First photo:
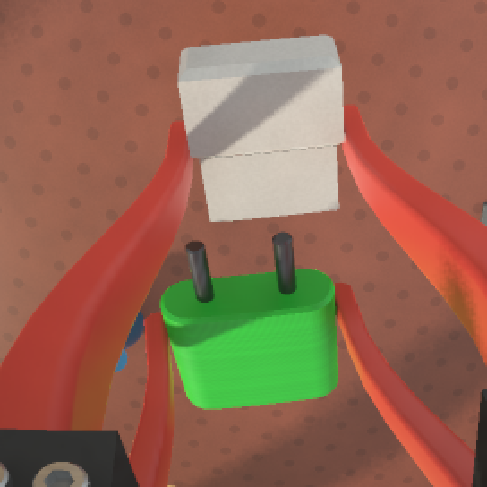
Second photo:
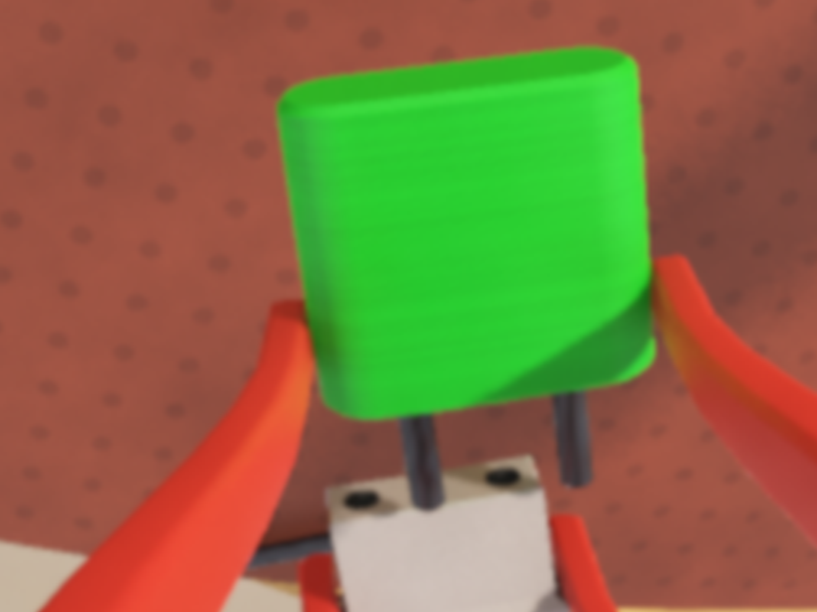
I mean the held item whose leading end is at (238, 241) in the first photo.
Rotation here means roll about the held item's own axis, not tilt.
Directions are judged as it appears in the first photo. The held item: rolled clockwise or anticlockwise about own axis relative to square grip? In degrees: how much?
5° clockwise
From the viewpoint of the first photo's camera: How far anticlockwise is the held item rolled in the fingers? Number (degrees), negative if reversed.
-5
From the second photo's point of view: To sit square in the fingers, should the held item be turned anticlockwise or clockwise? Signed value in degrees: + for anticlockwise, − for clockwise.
-5
